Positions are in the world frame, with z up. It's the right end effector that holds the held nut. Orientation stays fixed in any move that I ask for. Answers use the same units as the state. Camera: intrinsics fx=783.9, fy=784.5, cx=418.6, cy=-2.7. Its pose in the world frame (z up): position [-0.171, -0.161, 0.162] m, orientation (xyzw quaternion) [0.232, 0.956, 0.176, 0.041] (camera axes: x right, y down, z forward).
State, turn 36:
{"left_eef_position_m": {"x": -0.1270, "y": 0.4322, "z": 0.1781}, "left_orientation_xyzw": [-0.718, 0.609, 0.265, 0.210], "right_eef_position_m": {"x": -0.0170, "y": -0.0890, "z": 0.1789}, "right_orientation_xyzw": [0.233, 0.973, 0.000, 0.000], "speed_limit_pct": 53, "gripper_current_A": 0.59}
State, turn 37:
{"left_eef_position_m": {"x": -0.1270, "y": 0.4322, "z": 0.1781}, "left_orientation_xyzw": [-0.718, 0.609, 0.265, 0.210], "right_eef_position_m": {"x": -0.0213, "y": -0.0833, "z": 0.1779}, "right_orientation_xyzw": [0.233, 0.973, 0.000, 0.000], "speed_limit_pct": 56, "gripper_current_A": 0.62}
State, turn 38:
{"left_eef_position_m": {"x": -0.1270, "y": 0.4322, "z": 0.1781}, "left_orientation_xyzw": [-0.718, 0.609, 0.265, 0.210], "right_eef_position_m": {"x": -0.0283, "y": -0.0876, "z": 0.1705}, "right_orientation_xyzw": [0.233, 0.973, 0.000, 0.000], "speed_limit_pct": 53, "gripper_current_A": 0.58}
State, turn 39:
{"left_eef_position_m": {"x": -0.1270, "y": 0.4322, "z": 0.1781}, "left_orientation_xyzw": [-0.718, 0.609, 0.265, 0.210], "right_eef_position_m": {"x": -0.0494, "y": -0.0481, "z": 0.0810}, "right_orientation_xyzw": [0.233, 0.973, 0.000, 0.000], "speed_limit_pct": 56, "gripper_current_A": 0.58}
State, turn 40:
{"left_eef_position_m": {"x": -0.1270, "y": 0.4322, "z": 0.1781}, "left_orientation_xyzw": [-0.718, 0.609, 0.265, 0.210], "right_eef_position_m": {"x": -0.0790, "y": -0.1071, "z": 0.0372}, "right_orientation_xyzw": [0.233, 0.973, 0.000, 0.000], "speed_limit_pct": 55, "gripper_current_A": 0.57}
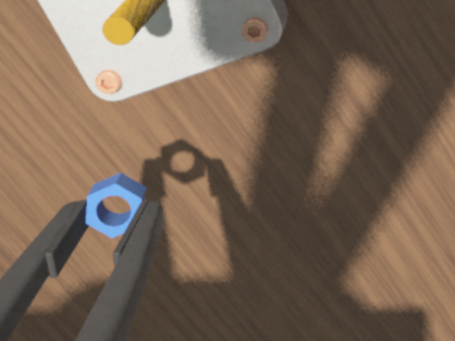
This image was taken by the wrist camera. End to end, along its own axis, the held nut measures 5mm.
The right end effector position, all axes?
{"x": -0.0790, "y": -0.1071, "z": 0.0372}
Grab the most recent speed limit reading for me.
55%
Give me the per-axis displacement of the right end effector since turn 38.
{"x": -0.0507, "y": -0.0195, "z": -0.1333}
